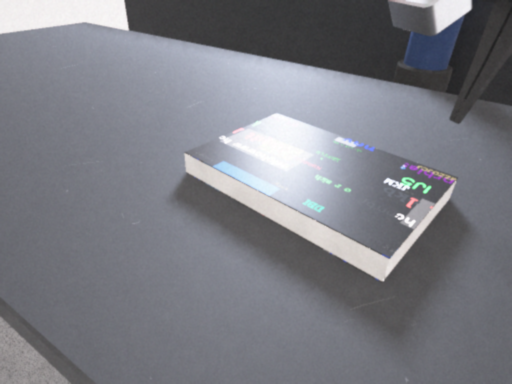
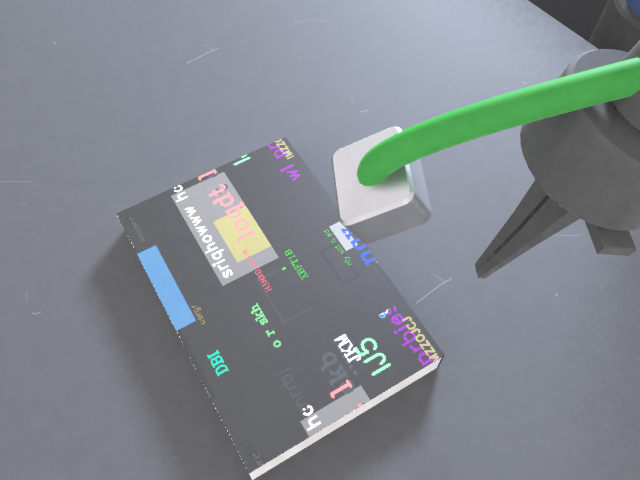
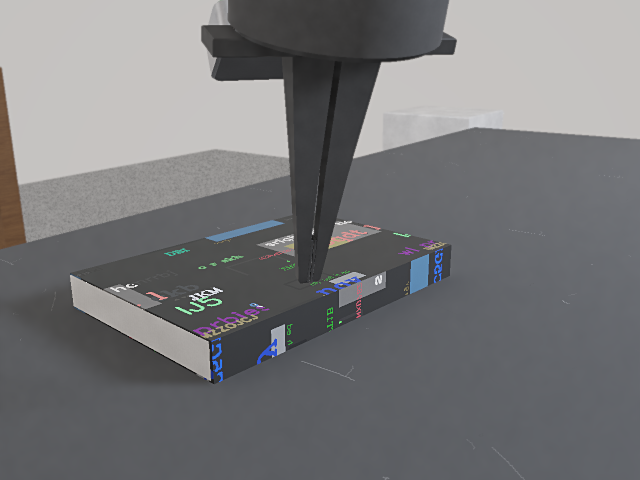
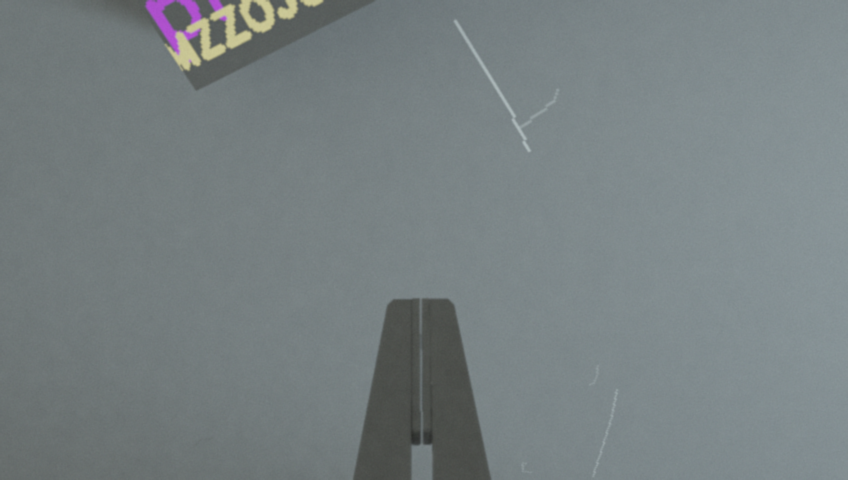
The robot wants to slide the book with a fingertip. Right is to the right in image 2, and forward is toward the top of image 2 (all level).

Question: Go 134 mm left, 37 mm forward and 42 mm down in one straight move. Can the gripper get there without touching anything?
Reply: No.
